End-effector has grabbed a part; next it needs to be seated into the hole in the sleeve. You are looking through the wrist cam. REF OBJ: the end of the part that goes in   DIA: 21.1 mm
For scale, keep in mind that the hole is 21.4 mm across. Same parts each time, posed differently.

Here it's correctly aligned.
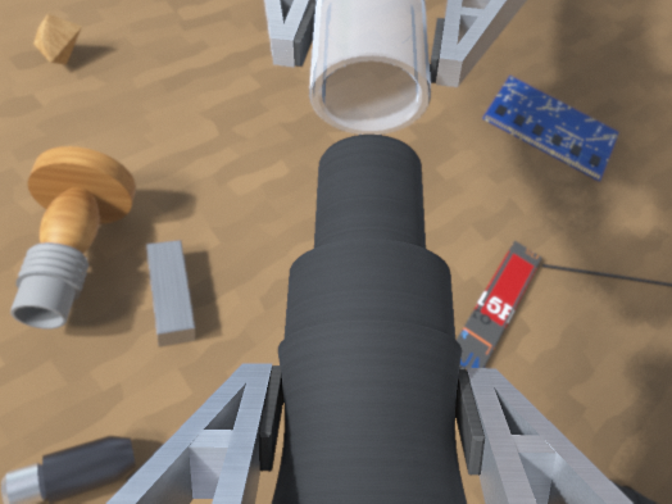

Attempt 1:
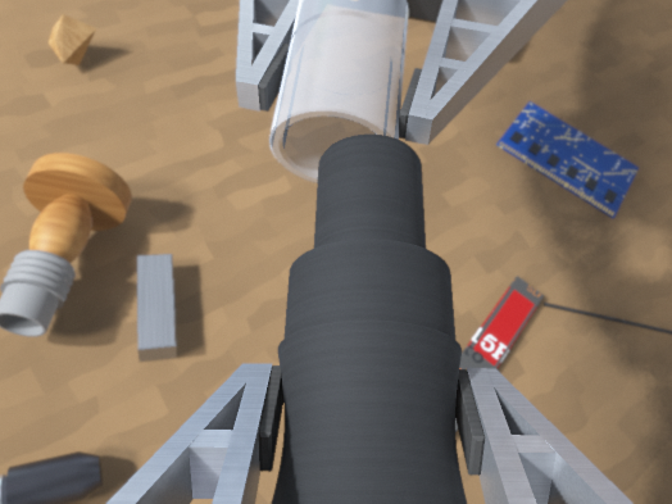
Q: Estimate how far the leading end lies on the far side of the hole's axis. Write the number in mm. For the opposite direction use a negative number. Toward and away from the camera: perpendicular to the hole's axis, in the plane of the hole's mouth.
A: -1.2
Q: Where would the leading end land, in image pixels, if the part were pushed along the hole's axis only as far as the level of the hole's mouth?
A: x=371, y=153
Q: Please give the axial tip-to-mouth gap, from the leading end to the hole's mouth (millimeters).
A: 2.9

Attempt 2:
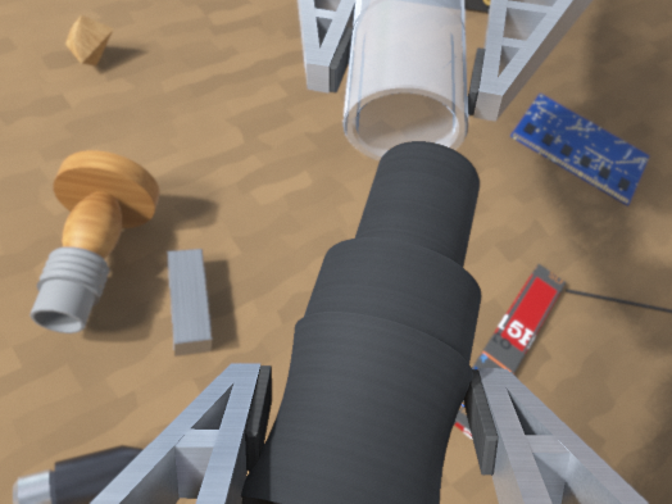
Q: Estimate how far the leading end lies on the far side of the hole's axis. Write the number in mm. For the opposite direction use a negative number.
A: 0.7
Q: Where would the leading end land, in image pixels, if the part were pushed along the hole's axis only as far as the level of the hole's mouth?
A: x=429, y=131
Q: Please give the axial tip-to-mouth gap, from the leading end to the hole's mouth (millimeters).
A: 10.9

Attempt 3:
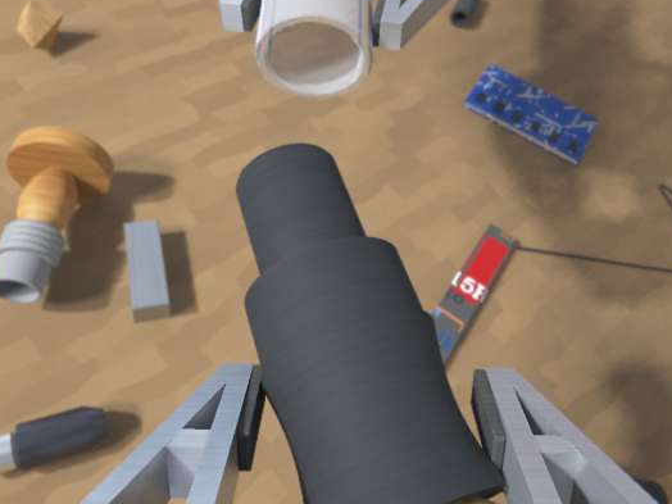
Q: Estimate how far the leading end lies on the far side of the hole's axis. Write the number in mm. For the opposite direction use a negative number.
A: 1.8
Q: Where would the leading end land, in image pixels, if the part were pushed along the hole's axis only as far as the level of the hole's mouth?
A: x=295, y=64
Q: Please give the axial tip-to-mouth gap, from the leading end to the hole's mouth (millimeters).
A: 31.4

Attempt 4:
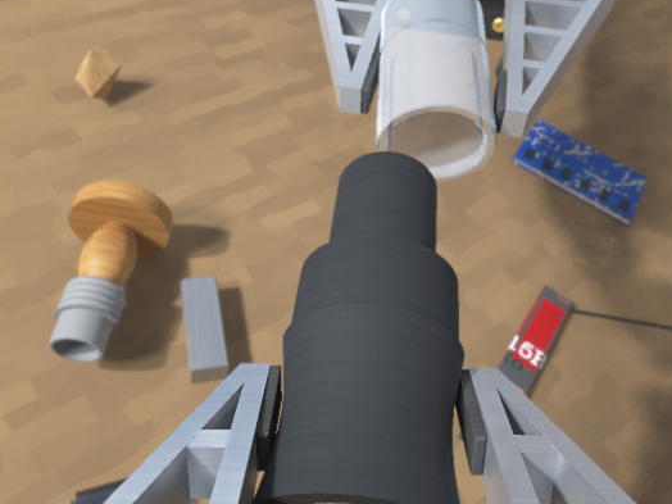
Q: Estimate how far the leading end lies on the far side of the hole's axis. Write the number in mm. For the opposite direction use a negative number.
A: -0.9
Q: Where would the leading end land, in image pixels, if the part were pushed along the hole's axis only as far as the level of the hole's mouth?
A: x=388, y=145
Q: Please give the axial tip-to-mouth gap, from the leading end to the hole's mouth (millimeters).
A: 11.3

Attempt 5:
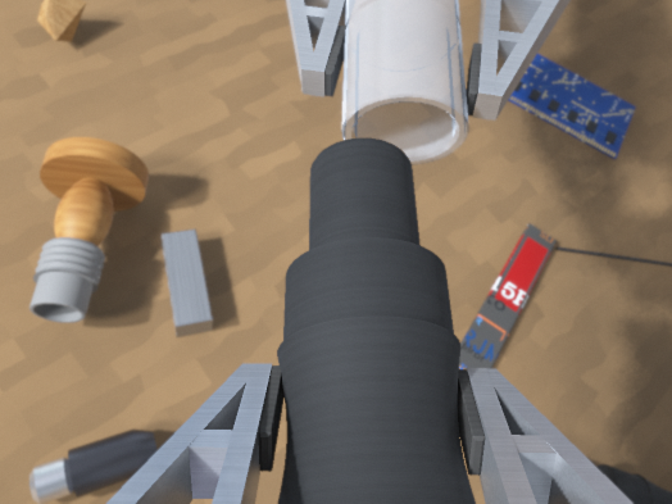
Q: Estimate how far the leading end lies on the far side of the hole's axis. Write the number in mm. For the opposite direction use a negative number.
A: 0.5
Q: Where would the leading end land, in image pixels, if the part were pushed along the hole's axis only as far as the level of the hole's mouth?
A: x=361, y=136
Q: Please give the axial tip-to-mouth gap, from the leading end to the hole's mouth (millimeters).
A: 8.2

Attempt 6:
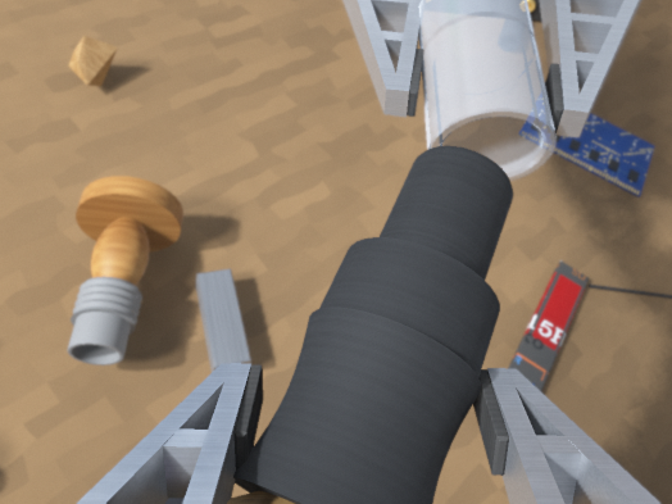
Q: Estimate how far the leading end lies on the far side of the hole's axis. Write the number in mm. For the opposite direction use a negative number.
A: -3.2
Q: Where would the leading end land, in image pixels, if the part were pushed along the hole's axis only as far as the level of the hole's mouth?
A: x=459, y=146
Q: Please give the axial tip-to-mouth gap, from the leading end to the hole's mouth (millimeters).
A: 8.4

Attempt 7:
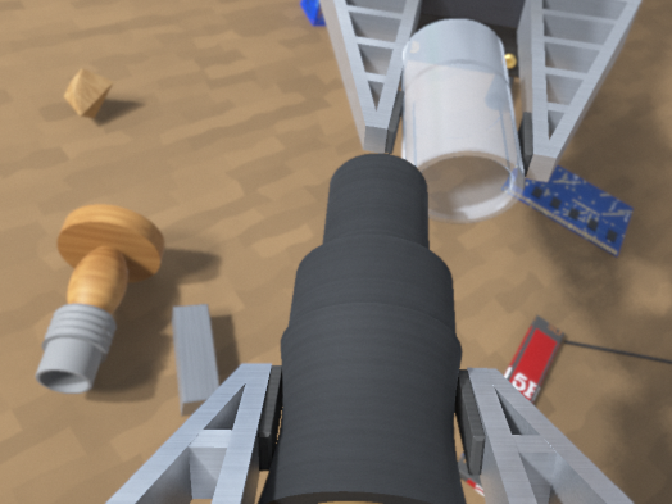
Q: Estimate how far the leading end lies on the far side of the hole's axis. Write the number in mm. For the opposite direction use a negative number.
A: -5.2
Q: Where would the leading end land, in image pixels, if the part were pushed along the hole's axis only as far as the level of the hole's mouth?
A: x=378, y=178
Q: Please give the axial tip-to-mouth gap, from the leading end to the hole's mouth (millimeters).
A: 2.4
